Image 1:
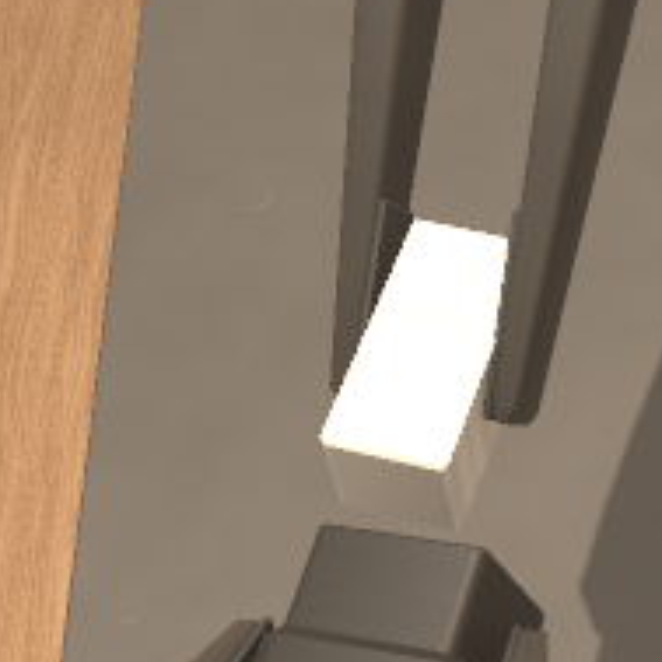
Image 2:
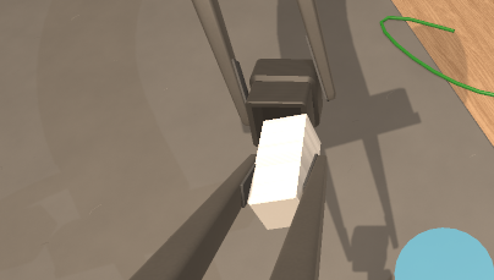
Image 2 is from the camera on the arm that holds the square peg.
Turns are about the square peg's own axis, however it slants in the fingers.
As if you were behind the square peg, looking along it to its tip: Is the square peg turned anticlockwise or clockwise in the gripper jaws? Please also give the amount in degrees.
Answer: 13° anticlockwise

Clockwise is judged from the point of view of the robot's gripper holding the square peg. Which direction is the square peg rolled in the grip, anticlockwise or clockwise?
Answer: anticlockwise

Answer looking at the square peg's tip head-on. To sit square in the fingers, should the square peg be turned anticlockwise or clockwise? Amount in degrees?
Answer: 13° anticlockwise

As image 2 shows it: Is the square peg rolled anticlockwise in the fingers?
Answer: yes
